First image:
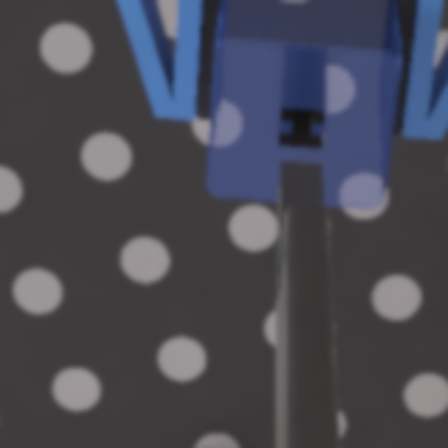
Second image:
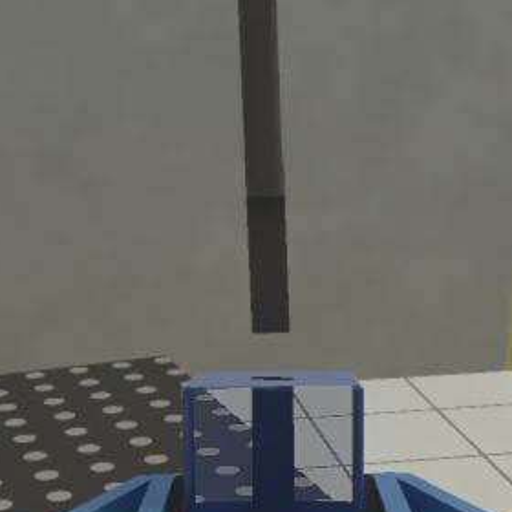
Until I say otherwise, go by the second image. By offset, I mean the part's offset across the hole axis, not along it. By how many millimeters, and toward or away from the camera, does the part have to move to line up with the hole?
2.7 mm toward the camera.

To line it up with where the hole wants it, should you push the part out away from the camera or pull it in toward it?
Pull in

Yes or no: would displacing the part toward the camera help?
Yes

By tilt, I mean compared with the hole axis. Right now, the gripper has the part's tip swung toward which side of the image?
Right

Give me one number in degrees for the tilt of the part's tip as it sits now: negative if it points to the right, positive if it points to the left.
-2°
